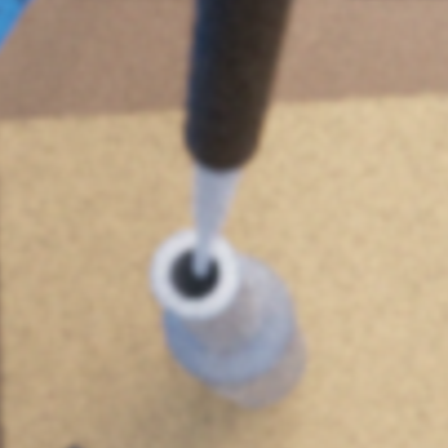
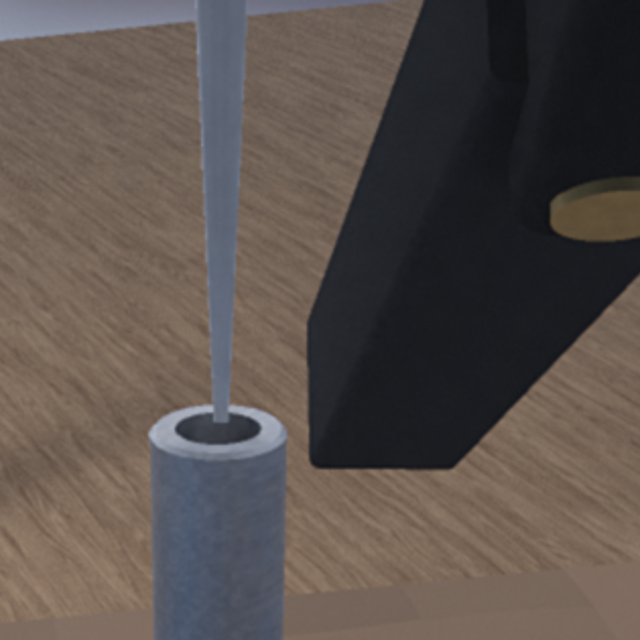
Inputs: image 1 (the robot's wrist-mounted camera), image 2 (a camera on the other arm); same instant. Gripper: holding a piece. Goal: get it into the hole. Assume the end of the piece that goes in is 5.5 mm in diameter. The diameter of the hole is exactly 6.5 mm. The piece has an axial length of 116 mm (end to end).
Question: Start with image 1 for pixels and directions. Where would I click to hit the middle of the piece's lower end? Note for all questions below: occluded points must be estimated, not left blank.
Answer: [200, 270]

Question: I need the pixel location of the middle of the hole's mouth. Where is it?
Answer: [194, 273]

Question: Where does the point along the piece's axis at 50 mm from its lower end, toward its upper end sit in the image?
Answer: [221, 140]

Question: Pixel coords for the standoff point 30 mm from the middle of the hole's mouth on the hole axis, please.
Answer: [169, 239]

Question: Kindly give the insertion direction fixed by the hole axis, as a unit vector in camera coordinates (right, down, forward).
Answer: [-0.01, 0.19, 0.98]

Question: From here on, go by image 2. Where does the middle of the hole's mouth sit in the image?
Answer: [218, 428]

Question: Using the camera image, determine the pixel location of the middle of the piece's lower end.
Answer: [220, 421]

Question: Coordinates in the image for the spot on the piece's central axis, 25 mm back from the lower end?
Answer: [221, 76]

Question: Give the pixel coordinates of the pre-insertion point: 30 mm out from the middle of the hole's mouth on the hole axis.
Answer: [217, 15]

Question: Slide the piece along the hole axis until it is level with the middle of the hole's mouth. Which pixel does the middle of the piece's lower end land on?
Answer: [220, 424]

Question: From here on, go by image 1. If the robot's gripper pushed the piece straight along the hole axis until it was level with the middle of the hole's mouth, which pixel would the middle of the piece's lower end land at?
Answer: [201, 270]

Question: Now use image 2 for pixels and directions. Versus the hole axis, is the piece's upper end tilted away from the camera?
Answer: Yes

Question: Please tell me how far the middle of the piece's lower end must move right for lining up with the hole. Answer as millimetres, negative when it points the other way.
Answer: -0.2

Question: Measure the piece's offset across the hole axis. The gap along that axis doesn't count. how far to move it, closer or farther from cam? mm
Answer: closer, 0.8 mm

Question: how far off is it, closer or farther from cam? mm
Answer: farther, 0.8 mm
